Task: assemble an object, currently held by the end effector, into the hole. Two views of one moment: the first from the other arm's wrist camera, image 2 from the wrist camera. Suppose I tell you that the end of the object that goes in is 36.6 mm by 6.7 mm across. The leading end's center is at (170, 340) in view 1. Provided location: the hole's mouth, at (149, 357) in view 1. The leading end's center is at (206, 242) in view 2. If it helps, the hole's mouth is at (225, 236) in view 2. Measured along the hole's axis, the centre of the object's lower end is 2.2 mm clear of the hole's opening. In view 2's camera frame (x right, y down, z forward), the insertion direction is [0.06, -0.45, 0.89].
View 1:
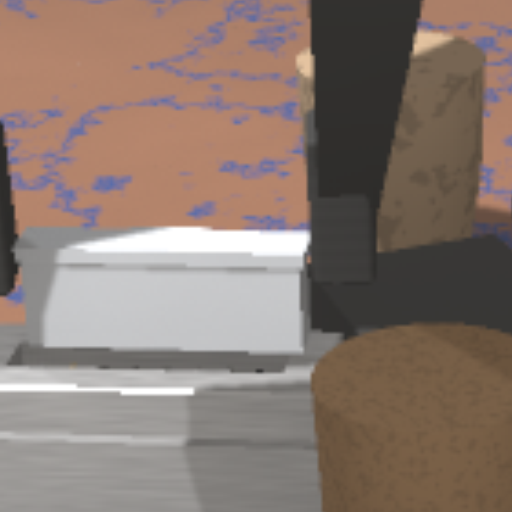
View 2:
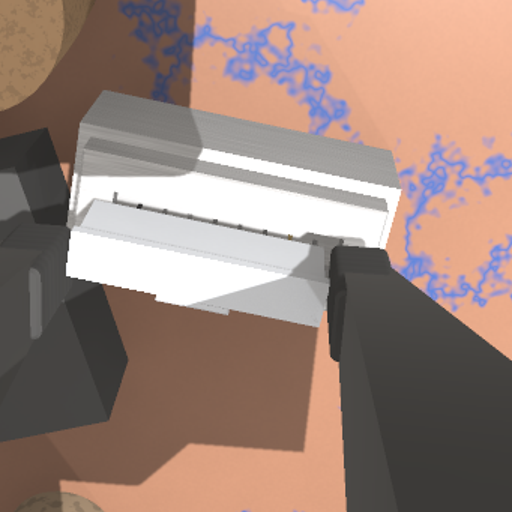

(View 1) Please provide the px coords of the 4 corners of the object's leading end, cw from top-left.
(42, 326), (310, 333), (303, 355), (28, 348)

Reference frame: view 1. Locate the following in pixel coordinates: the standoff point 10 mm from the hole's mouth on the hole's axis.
(143, 288)

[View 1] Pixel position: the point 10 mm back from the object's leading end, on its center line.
(165, 271)

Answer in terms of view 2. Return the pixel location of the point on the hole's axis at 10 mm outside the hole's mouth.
(220, 261)

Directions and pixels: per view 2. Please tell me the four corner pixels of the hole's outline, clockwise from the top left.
(113, 191), (344, 239), (333, 280), (107, 234)

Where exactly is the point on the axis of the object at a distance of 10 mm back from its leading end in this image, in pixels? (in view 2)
(200, 267)

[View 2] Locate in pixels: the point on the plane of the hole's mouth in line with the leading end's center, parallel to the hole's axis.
(207, 237)

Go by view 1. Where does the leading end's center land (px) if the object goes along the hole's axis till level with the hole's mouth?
(171, 355)

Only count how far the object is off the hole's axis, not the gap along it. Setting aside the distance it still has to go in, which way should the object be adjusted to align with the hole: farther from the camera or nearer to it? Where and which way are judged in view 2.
Nearer

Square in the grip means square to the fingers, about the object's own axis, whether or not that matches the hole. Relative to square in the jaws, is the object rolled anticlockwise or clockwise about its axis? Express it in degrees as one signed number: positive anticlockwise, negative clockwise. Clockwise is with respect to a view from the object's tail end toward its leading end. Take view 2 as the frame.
-8
